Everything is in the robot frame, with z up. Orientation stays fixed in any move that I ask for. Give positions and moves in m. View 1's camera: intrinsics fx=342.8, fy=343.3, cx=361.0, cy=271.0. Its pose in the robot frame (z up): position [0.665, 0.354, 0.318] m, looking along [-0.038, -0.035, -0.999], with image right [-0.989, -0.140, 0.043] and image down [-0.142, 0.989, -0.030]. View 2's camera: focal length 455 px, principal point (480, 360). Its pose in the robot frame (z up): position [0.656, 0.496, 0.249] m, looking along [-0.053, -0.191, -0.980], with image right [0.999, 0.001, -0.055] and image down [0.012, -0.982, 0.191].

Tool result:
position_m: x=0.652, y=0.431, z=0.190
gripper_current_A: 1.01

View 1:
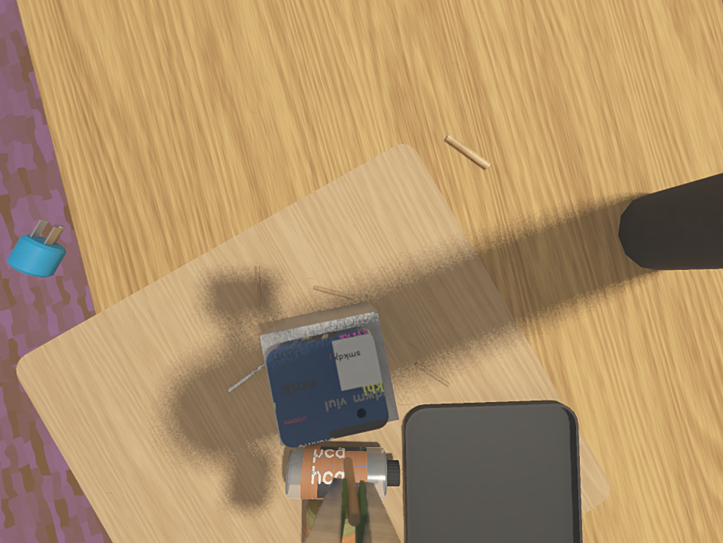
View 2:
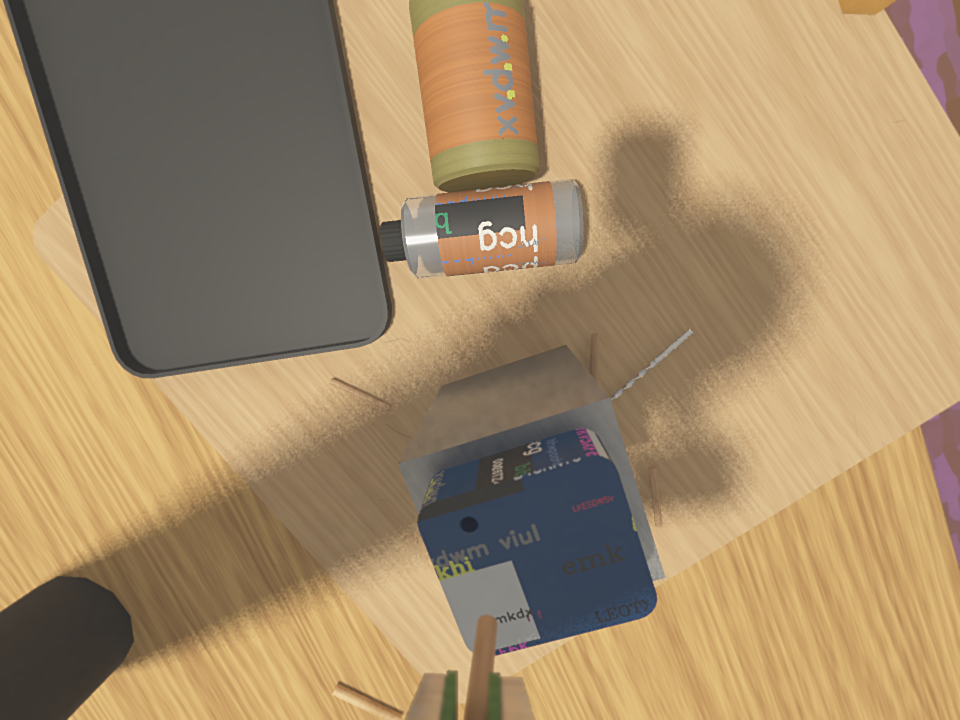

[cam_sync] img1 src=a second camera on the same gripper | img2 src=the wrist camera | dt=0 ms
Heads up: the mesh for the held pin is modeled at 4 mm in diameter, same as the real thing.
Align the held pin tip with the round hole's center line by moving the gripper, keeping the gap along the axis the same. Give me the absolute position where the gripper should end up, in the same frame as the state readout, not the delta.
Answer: x=0.645, y=0.426, z=0.190
